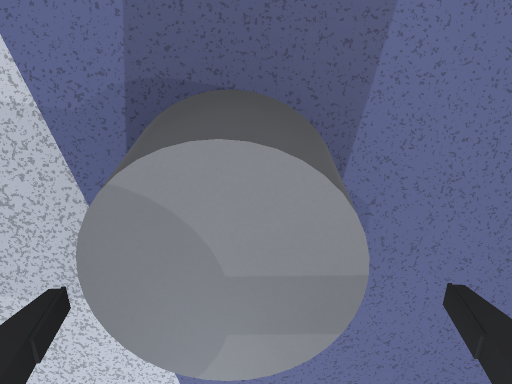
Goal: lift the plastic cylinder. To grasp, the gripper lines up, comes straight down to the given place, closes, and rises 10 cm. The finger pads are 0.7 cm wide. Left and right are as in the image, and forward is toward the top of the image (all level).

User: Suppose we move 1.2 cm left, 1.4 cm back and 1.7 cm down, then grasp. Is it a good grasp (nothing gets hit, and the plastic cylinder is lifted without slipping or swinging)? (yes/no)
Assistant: no

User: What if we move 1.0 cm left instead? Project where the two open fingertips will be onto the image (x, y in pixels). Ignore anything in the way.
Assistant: (30, 297) and (406, 293)
